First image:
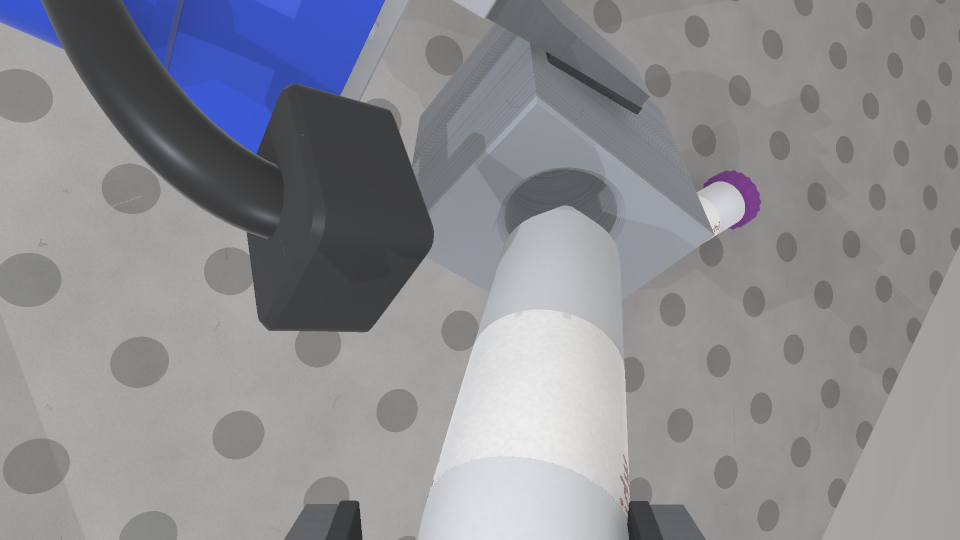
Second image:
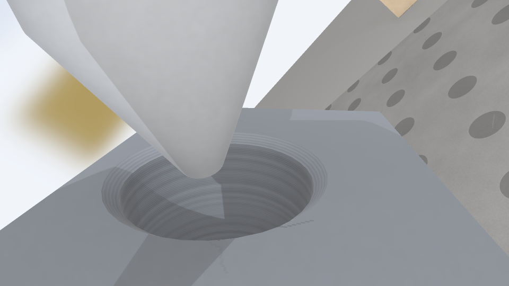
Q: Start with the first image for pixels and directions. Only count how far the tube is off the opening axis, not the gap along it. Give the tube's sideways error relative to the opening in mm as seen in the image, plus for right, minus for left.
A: +1.4 mm
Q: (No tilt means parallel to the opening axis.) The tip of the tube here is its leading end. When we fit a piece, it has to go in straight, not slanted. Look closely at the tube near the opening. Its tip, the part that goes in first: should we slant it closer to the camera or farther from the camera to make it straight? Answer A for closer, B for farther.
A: A
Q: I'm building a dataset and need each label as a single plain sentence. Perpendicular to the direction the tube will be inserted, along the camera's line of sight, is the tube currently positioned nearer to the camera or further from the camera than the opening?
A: It is positioned nearer to the camera.
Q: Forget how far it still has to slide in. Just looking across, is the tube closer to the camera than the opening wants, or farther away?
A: closer
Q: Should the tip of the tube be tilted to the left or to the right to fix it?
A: The tip should be tilted to the left.
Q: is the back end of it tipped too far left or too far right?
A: left
